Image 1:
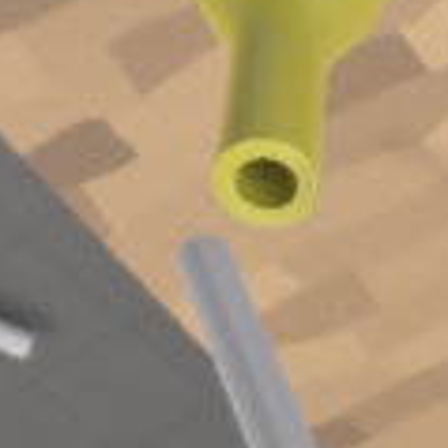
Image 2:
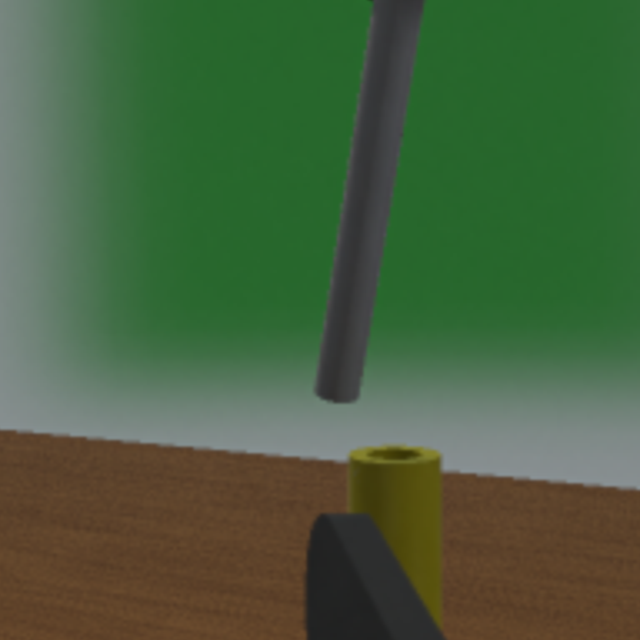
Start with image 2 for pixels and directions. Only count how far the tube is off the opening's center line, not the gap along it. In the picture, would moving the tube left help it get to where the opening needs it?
No

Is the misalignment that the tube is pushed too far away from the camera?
Yes

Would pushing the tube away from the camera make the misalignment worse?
Yes

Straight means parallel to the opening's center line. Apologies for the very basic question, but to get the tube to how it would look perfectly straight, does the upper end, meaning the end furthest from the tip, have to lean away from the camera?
Yes

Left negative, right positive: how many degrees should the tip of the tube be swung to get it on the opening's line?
9.1°

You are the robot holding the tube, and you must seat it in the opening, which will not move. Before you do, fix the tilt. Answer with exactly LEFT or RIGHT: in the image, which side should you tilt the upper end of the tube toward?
LEFT

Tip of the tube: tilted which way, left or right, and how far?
9.1° to the left
